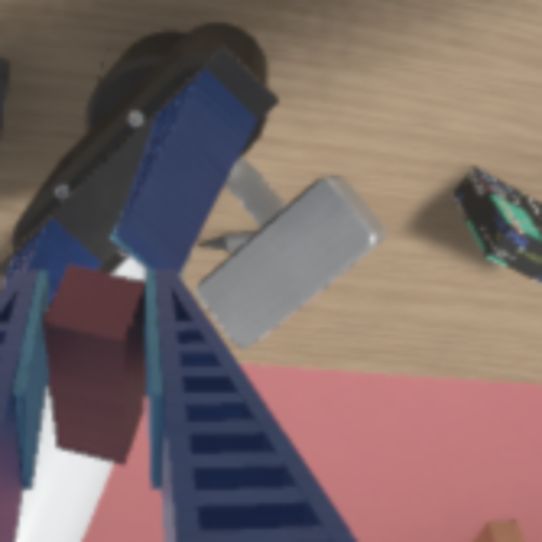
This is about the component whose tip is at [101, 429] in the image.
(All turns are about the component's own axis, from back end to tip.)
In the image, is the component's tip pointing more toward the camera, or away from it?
Away

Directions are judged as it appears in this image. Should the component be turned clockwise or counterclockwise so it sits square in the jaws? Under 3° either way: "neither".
Counterclockwise

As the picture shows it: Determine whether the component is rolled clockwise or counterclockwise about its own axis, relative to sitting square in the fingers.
Clockwise

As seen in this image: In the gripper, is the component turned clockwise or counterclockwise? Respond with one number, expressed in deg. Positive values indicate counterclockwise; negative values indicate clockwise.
-17

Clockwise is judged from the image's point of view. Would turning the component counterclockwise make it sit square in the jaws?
Yes
